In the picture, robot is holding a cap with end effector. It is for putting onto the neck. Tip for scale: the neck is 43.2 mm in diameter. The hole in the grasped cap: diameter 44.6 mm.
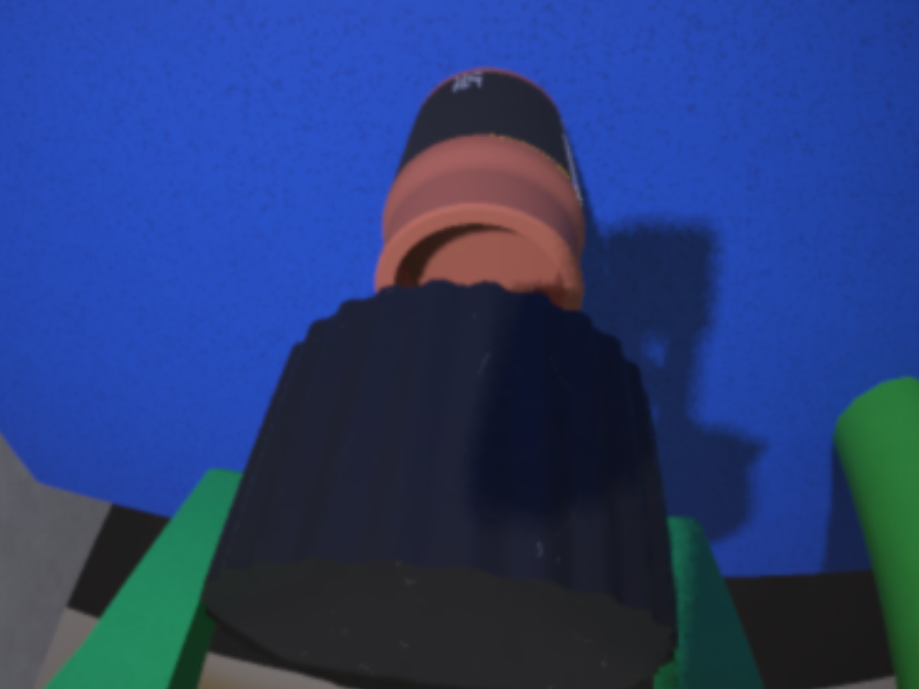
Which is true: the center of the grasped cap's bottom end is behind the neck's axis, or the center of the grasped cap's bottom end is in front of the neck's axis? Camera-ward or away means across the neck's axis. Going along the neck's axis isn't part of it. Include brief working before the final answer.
Leading end at (462,428), neck at (478,297)
Gap along the axis ≈ 45.6 mm
Pushed straight on, it lands at (479,237)
Its miss has a component of 59.7 px toward the viewer
Scale that way ≈ 4.1 px/mm
Offset = 59.7 / 4.1 = 14.6 mm
Answer: In front
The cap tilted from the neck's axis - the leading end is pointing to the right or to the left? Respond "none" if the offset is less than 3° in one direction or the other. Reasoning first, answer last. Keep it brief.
Leading end at (462,428)
30 mm back along its center line: (435,649)
If it were straight, that would be at (435,649)
The difference has a component of 0.0 px to the right
At about 9.65 px/mm, that's 0.0 / 9.65 = 0.0 mm
Its rear end leans asin(0.0 / 30) = 0° that way
Answer: none
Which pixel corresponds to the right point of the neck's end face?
(577,306)
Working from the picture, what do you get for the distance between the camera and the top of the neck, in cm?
12.0 cm
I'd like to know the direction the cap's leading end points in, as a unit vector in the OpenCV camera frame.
[0.14, -0.68, 0.72]
